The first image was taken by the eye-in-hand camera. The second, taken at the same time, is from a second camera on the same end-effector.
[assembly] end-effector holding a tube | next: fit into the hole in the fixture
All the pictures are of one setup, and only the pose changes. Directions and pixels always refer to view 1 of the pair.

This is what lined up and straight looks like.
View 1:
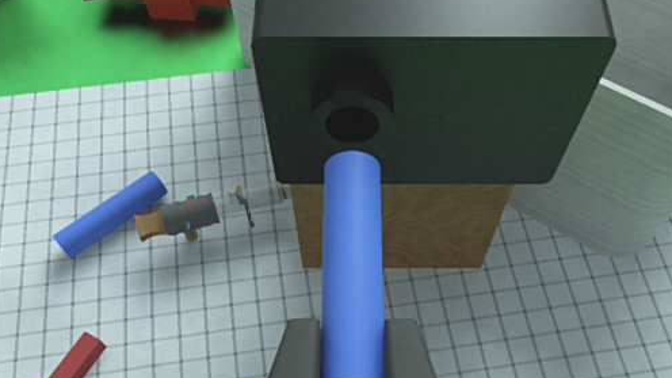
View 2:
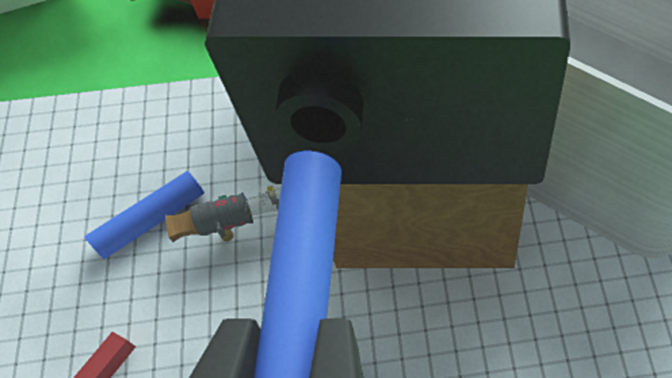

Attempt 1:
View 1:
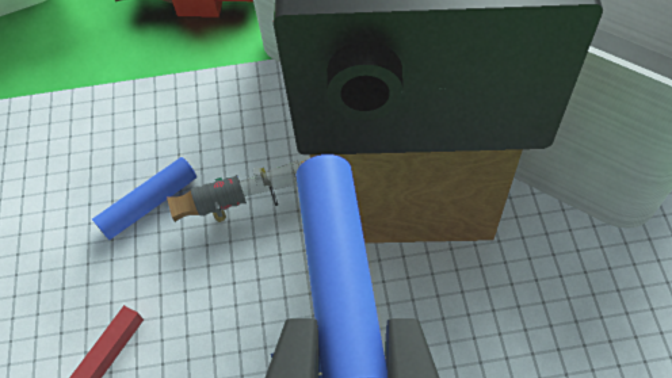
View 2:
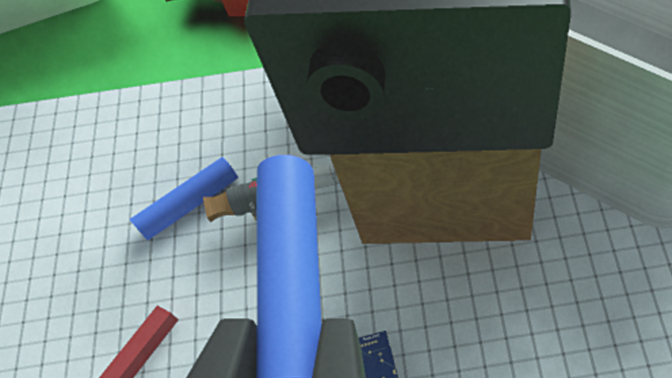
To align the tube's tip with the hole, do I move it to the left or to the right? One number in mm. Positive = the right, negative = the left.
+9

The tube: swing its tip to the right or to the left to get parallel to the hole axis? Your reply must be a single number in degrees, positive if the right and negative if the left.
+8

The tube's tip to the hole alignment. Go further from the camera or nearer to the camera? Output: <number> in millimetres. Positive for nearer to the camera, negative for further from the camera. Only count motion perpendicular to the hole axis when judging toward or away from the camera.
-8

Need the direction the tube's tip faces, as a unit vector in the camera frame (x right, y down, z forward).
[-0.14, -0.89, 0.44]

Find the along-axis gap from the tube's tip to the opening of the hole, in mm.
29

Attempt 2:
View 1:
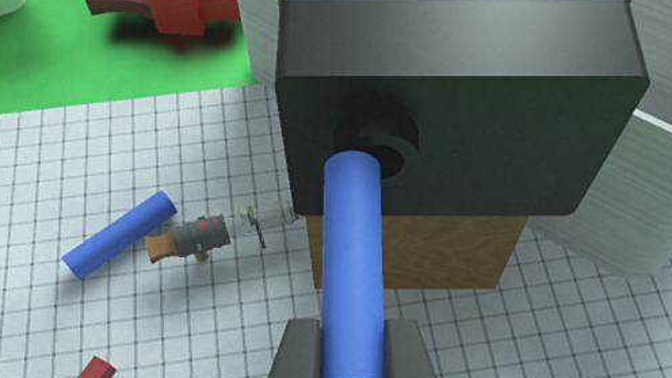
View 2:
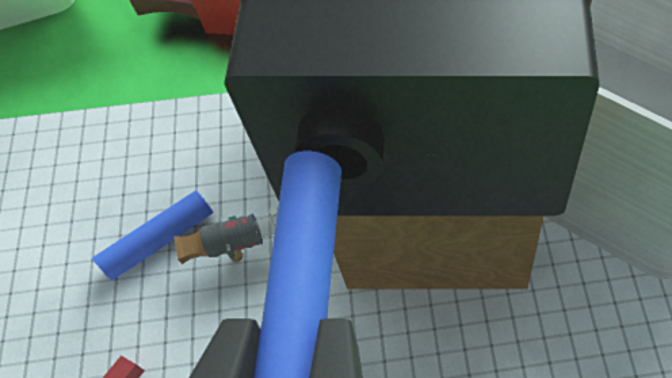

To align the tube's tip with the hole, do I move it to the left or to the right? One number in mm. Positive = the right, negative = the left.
+5

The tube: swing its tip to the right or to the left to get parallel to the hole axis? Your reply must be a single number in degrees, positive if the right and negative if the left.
0

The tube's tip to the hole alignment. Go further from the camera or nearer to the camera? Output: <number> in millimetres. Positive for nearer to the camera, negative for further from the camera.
-1

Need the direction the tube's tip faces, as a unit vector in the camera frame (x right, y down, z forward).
[0.00, -0.91, 0.42]

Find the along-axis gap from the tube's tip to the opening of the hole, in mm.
2

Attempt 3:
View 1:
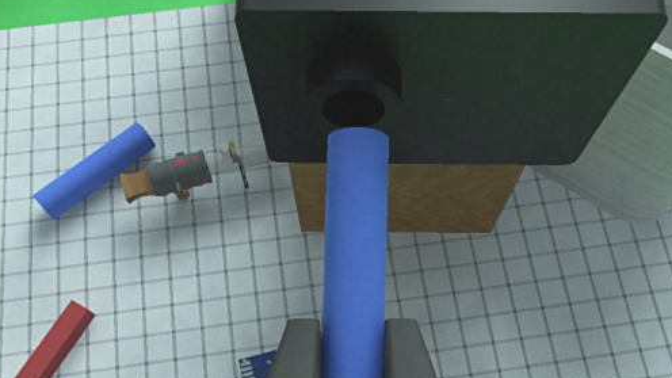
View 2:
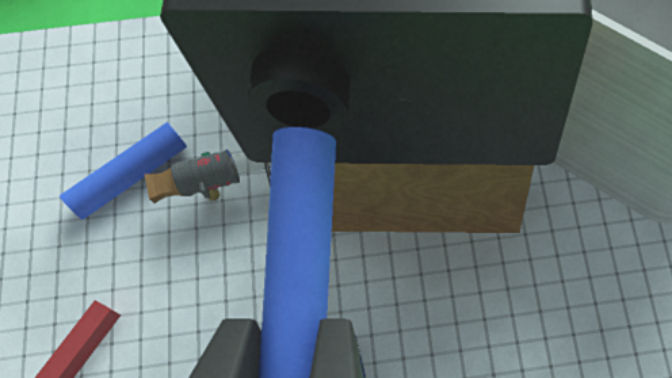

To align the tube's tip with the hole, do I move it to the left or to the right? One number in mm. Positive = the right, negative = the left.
-1

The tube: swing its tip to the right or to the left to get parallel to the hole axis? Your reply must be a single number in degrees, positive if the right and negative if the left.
-1

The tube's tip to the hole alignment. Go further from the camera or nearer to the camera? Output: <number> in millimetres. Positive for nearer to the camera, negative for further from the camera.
+3

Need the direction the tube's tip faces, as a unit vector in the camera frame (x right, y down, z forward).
[0.03, -0.99, 0.10]

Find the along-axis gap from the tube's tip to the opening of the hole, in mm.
5
